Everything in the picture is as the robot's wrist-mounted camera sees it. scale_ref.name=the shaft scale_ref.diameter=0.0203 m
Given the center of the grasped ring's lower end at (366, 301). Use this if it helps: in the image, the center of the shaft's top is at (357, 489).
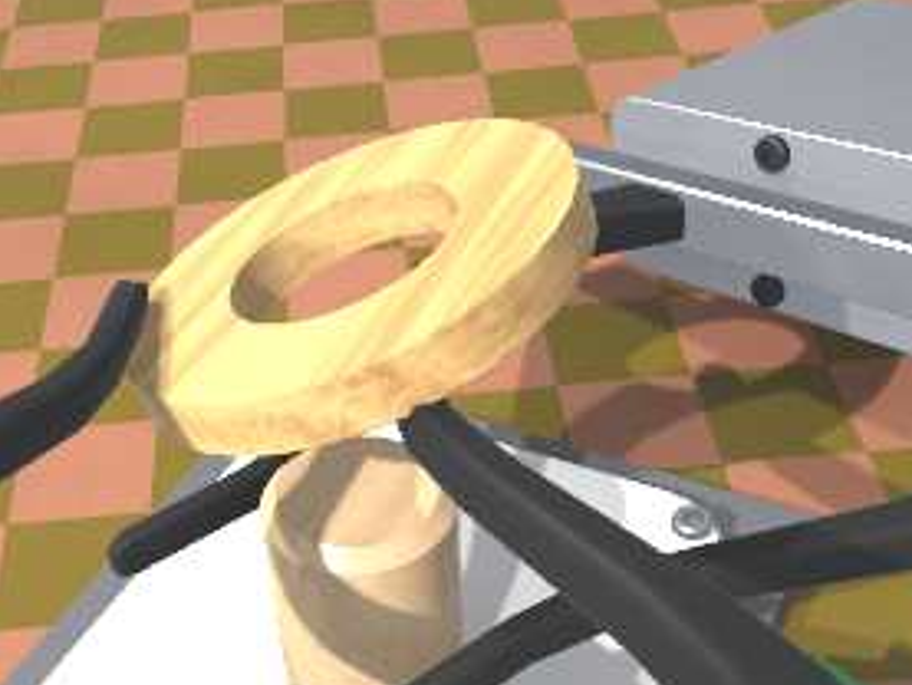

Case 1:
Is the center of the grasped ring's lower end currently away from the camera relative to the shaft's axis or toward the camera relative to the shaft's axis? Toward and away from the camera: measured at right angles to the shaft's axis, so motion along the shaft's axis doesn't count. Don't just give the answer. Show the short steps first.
Lower end at (366, 301), shaft at (357, 489)
Gap along the axis ≈ 21.3 mm
Pushed straight on, it lands at (380, 471)
Its miss has a component of 15.5 px away from the camera
Scale that way ≈ 6.64 px/mm
Offset = 15.5 / 6.64 = 2.3 mm
So: away
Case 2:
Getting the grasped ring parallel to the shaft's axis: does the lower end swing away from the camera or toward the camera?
away
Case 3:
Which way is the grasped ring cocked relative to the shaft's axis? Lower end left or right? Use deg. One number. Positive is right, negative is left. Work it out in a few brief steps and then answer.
Lower end at (366, 301)
10 mm back along its center line: (322, 210)
If it were straight, that would be at (358, 208)
The difference has a component of 36.4 px left
At about 11.3 px/mm, that's 36.4 / 11.3 = 3.2 mm
Its tail end leans asin(3.2 / 10) = 19° that way, so its lower end points right
So: 19
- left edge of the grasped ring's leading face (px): (151, 388)
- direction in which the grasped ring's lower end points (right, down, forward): [0.39, 0.75, 0.53]
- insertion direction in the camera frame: [0.07, 0.73, 0.67]
